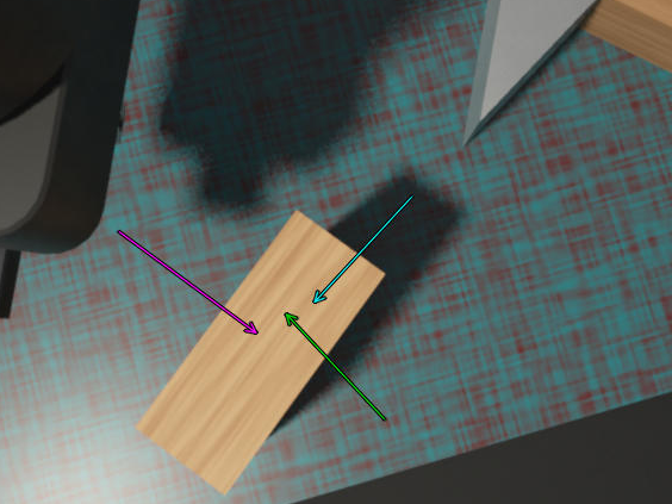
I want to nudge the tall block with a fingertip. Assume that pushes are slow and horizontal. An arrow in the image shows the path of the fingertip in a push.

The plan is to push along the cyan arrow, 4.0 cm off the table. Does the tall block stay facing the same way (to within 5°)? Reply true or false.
true
